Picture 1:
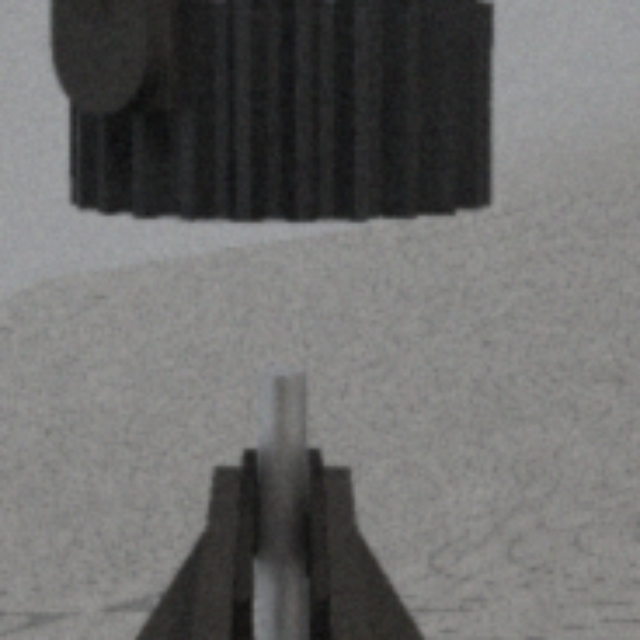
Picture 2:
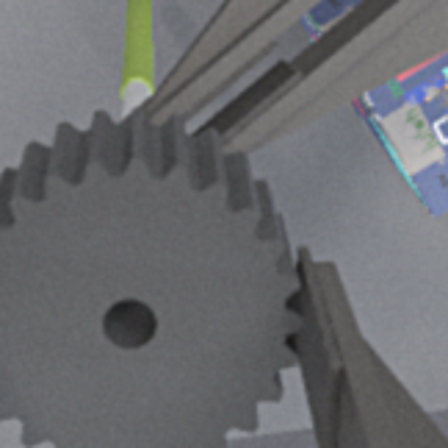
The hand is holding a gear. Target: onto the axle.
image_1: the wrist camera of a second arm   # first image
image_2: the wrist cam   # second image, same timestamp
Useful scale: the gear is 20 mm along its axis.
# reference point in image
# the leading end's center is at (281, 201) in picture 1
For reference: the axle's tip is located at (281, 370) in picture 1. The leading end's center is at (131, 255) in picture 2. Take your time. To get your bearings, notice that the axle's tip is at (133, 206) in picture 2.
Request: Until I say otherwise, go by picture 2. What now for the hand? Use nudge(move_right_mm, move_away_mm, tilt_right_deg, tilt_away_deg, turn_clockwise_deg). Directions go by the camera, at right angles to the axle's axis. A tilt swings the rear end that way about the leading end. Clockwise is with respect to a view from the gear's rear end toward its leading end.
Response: nudge(0.0, 0.0, 0, 0, 0)
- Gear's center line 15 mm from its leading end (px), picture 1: (281, 50)
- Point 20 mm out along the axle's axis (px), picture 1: (281, 171)
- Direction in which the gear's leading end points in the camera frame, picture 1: [0.00, 1.00, 0.07]
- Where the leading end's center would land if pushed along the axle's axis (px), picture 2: (133, 206)
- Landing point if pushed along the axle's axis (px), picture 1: (281, 370)
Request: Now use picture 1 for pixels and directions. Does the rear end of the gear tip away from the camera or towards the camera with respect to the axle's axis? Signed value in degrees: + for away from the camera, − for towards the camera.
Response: 0
